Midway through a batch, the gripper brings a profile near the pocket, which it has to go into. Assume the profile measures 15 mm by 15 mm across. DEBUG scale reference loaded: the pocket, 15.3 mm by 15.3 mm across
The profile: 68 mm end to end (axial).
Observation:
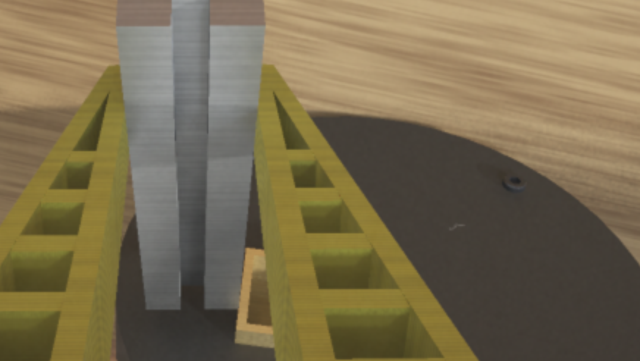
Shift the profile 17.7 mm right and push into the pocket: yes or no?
No. Tilt the profile's back end 17 degrees to the far side, pivoting on its leading end. Turn it 8 degrees clockwise, as seen from its back end. Then make that move, and slide it straight in.
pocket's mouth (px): (295, 293)
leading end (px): (192, 267)
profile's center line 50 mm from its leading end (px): (191, 81)
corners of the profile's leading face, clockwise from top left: (148, 228), (235, 227), (238, 308), (146, 309)
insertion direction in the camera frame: [-0.04, 0.79, 0.61]
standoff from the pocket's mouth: 2.9 mm
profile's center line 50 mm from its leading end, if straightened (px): (205, 8)
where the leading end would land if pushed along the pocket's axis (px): (191, 279)
